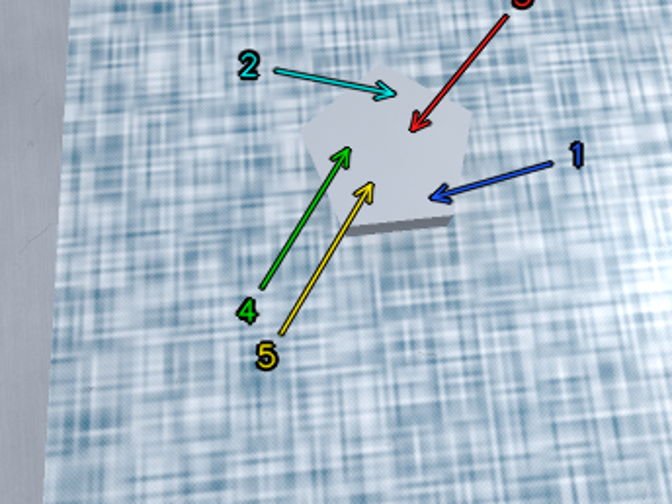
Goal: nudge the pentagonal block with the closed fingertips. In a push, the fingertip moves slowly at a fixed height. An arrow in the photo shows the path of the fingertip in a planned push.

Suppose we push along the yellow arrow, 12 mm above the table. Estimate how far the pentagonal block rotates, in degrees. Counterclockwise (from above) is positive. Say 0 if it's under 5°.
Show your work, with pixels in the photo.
The push goes from (281, 333) to (370, 184).
In the photo, it goes mostly up.
The center of mass is at (389, 156).
The push's line passes through the center of mass.
Pushing up, through the center of mass, slides it with almost no turn.
Answer: 0
